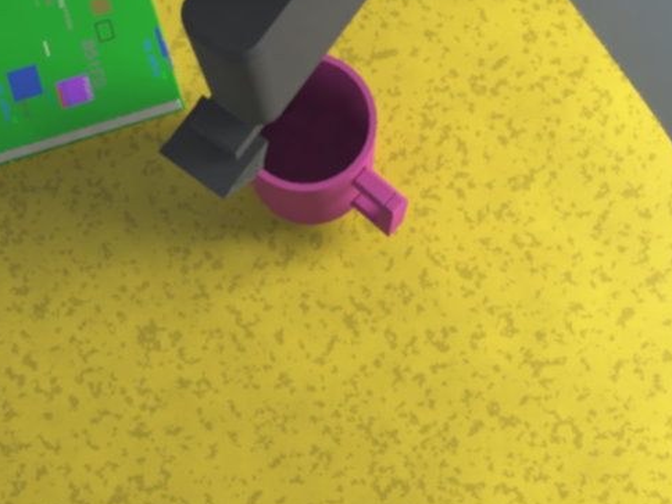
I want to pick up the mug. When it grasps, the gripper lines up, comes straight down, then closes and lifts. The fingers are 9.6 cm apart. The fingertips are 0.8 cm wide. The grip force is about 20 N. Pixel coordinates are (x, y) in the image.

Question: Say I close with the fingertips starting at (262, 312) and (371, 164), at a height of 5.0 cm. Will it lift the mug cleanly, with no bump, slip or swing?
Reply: No.
